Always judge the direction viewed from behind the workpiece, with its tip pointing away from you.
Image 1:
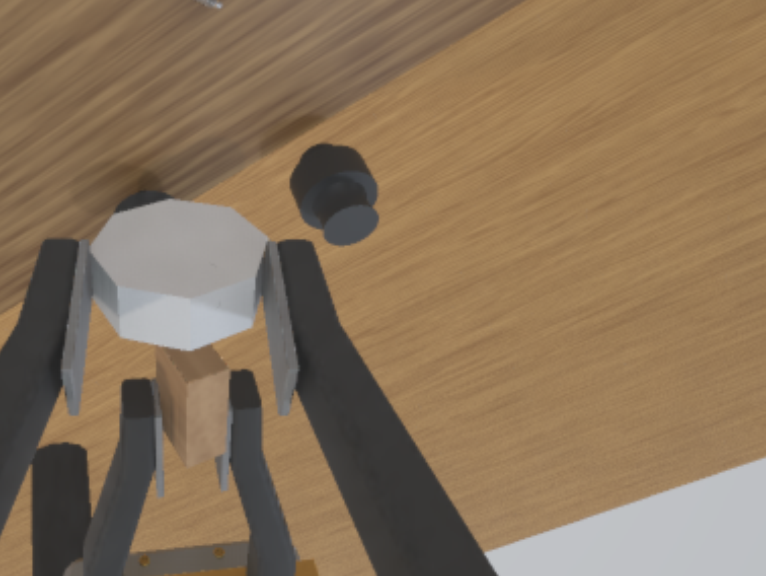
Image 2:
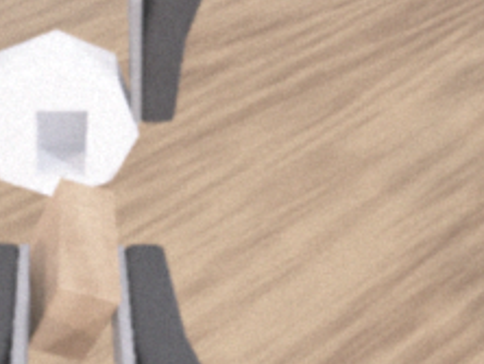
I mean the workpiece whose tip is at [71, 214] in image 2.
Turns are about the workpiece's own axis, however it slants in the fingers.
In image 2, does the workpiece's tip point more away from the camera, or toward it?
away
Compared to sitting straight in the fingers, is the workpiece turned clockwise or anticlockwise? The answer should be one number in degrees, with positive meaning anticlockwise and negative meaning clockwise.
-20
